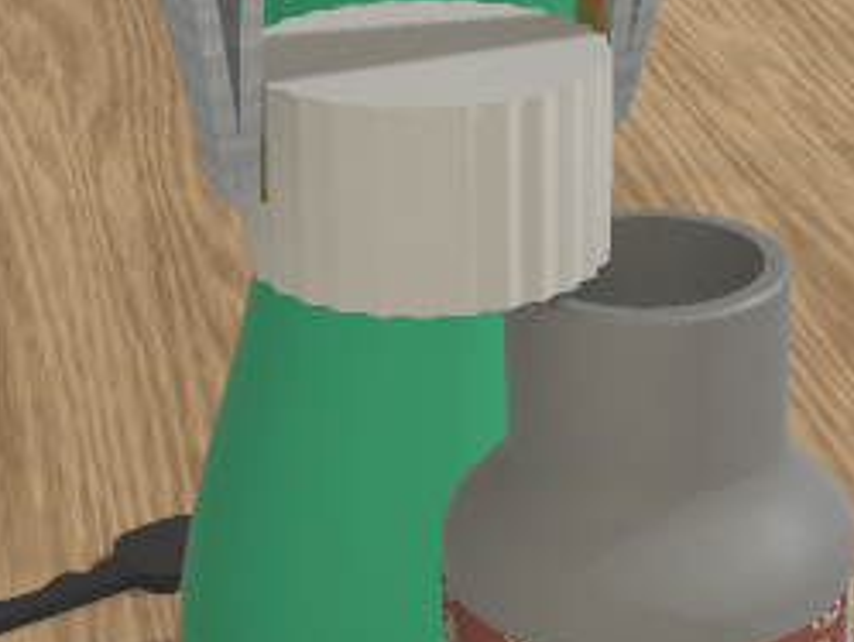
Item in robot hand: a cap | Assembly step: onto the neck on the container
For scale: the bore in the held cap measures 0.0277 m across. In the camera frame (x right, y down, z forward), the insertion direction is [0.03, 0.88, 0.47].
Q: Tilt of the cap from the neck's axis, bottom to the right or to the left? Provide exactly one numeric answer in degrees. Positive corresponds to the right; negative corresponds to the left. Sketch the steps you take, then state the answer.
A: Bottom at [428, 248]
10 mm back along its center line: [425, 142]
If it were straight, that would be at [423, 143]
The difference has a component of 2.0 px to the right
At about 11.24 px/mm, that's 2.0 / 11.24 = 0.2 mm
Its tail end leans asin(0.2 / 10) = 1° that way, so its bottom points to the left
=> -1
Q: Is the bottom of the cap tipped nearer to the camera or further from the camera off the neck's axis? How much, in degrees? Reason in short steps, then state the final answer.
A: If it were straight, the cap would be seen about 68° from end-on
It's seen about 69° from end-on
Its tail end leans 69 - 68 = 1° further from the camera, so its bottom points nearer to the camera
=> 1° nearer
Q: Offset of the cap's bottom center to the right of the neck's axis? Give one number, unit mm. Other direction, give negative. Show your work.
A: Bottom at [428, 248], neck at [646, 260]
Gap along the axis ≈ 1.6 mm
Pushed straight on, it lands at [429, 264]
Its miss has a component of 217.6 px to the left
Scale that way ≈ 11.01 px/mm
Offset = 217.6 / 11.01 = 19.8 mm
=> -19.8
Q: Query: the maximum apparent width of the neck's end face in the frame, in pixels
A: 278
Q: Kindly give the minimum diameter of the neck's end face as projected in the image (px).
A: 107
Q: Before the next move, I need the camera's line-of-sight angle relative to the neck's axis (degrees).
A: 67
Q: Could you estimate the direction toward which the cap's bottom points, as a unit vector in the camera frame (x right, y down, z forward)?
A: [0.01, 0.90, 0.44]
